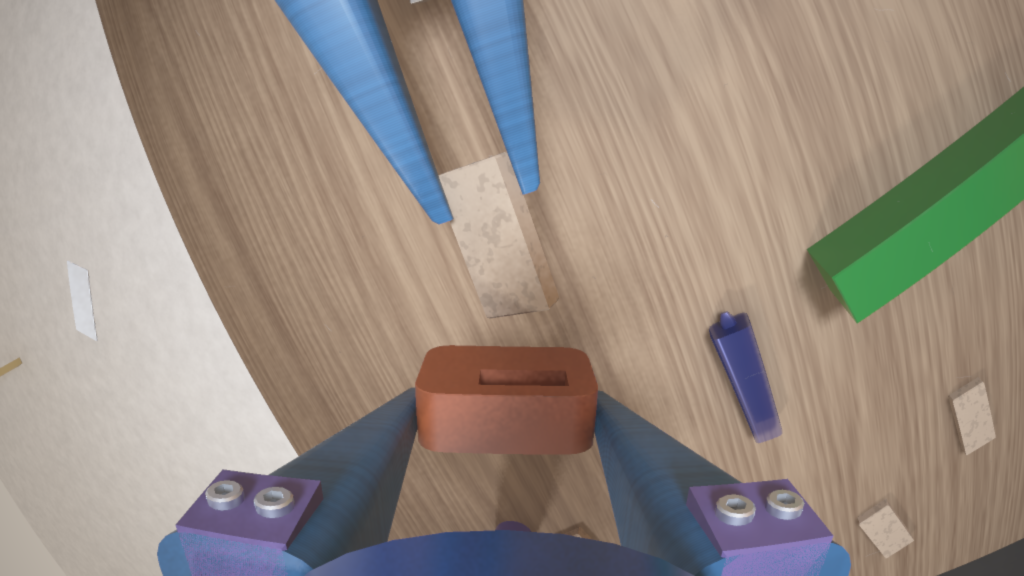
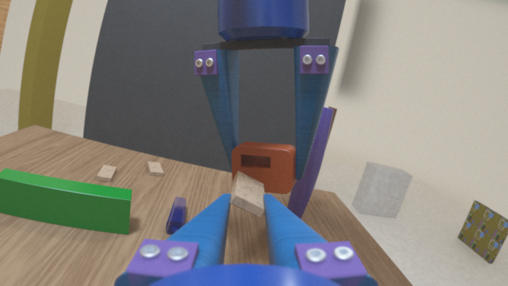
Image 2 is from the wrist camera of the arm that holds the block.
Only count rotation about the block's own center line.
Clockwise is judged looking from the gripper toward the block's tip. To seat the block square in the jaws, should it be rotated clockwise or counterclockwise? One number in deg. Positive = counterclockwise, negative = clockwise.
28.2
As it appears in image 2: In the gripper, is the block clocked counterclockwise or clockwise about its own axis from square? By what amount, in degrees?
Clockwise, 28.2°
